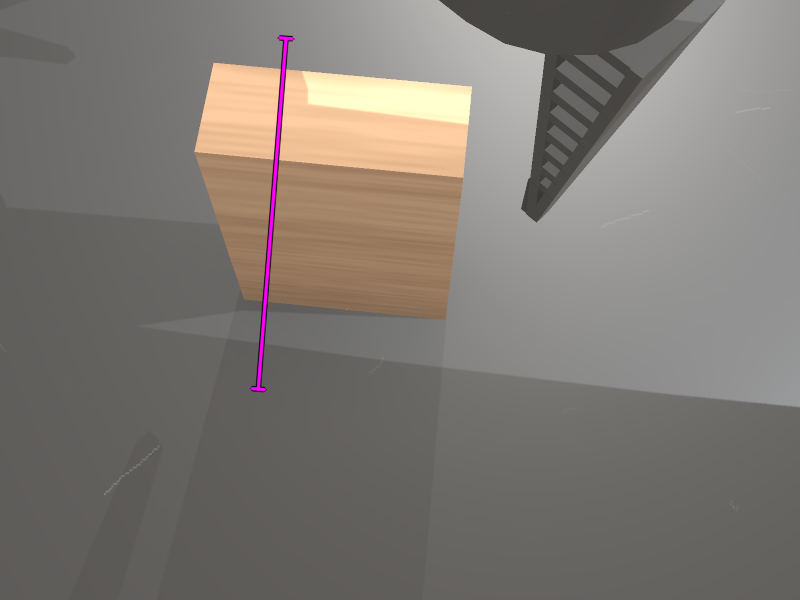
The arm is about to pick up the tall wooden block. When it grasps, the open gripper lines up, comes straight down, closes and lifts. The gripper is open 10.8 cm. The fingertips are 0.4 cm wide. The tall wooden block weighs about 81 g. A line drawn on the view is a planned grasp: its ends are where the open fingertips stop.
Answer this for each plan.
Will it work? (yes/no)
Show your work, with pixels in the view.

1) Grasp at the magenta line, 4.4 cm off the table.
Open fingertips: [258, 389] and [285, 38]
Way in: clear.
The fingers overlap it by 4.2 cm from their tips.
Width at the pads: 2.4 cm
Once gripped, the pads press on it head-on.
Weight: about 81 g
Center of mass: [343, 206], 2.0 cm horizontally from the middle of where it's gripped
The pads can hold that.
Answer: yes
